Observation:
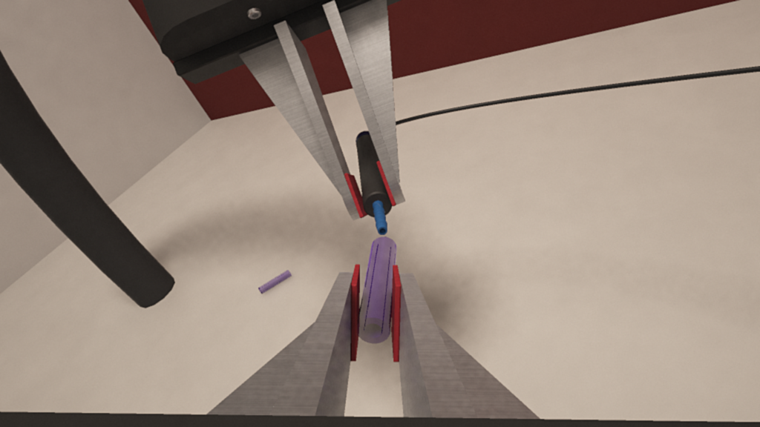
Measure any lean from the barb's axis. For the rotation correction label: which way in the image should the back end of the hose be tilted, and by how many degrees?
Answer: Right, 9.2°
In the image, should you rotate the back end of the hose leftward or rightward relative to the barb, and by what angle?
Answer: Rightward, 9.2°
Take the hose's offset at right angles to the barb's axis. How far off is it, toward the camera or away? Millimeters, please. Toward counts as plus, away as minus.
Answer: -1.8 mm
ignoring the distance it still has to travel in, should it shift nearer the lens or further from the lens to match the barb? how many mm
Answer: nearer the lens, 1.8 mm
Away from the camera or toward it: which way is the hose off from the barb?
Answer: away
